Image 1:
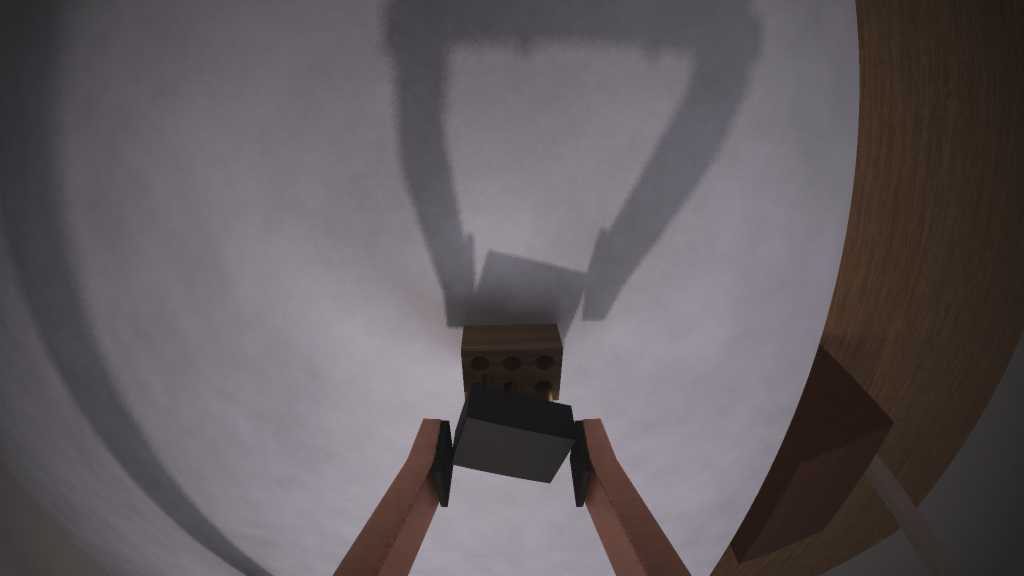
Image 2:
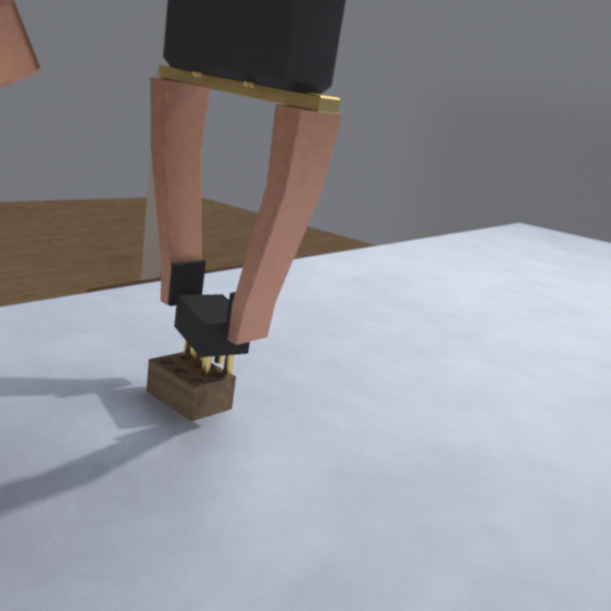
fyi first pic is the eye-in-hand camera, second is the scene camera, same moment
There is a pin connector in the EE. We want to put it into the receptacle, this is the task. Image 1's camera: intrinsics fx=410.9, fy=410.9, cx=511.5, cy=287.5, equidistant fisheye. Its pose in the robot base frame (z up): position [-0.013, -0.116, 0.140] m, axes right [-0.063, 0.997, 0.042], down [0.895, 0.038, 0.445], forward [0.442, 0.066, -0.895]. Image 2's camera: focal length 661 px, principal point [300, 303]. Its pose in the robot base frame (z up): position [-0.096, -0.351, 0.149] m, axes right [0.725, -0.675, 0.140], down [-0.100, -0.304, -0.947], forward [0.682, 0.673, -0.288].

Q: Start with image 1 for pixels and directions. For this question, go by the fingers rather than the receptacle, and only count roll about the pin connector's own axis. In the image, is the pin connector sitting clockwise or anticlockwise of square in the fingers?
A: clockwise
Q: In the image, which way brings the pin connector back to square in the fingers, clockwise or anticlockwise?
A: anticlockwise
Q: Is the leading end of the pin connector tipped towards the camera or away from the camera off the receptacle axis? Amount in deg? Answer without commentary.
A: 1 degree away
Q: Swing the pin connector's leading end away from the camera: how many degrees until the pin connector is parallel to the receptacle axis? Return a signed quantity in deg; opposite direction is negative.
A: -1
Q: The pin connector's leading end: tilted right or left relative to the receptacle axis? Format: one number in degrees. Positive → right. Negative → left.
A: +2
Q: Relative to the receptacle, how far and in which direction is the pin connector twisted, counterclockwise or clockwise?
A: It's twisted 17° clockwise.
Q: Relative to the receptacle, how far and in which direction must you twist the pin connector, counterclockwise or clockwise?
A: Twist it 17° counterclockwise.
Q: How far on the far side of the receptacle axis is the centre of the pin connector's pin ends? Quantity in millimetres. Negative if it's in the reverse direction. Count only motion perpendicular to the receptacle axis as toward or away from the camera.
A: +9
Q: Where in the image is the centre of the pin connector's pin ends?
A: [511, 397]
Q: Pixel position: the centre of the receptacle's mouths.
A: [512, 377]
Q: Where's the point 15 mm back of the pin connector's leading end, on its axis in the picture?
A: [511, 423]
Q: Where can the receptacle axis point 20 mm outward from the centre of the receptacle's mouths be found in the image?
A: [514, 413]
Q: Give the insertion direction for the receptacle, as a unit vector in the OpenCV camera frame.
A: [-0.04, -0.44, 0.89]
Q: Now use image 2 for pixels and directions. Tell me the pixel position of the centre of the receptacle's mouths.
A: [192, 367]
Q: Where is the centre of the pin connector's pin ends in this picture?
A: [207, 362]
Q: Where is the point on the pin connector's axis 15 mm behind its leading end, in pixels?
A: [210, 335]
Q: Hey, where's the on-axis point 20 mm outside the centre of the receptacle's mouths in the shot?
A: [195, 329]
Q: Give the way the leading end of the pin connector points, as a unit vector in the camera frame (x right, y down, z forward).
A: [-0.16, 0.93, 0.33]
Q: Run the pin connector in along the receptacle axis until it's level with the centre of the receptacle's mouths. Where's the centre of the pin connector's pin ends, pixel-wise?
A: [207, 364]
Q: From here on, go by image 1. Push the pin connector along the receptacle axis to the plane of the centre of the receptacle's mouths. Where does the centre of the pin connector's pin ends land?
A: [511, 395]
